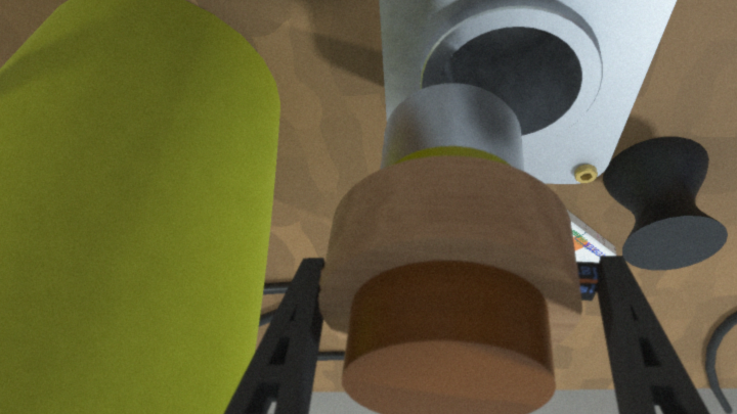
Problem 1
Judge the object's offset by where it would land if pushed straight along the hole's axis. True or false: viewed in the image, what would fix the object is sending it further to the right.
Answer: True
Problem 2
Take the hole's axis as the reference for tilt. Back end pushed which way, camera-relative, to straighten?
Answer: Away from the camera.
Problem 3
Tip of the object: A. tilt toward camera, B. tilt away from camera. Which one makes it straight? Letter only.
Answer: A
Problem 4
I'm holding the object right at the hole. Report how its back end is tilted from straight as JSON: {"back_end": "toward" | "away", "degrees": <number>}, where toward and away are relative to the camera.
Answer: {"back_end": "toward", "degrees": 3}
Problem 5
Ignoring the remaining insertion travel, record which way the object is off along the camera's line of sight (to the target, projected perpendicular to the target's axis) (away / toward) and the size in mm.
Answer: Away, 6.8 mm
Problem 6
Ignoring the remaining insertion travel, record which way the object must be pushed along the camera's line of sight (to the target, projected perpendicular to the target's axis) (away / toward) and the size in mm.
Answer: Toward, 6.8 mm
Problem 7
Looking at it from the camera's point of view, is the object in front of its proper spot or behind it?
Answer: behind
